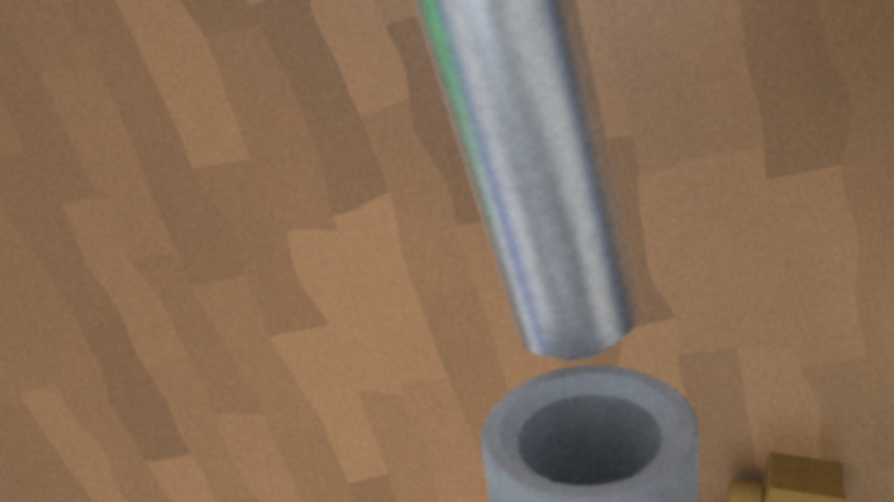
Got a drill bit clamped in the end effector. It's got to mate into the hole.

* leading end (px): (582, 328)
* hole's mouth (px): (588, 425)
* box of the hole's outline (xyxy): [516, 382, 661, 474]
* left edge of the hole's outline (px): (516, 430)
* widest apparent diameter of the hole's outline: 145 px
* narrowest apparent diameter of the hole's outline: 91 px
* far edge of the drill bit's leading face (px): (580, 301)
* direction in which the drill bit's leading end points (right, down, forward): [0.27, 0.75, 0.60]
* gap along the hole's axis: 2.5 mm
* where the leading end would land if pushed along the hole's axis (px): (583, 353)
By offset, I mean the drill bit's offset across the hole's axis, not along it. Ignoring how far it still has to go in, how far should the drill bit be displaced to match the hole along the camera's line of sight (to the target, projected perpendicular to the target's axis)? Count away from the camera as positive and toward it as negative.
-9.8 mm
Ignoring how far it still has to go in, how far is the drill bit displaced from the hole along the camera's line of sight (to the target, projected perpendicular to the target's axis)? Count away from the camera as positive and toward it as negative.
+9.8 mm
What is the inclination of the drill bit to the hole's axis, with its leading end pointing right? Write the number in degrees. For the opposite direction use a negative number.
+9.4
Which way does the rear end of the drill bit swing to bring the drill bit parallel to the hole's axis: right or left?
right
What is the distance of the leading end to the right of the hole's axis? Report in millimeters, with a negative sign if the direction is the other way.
0.0
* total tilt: 9.4°
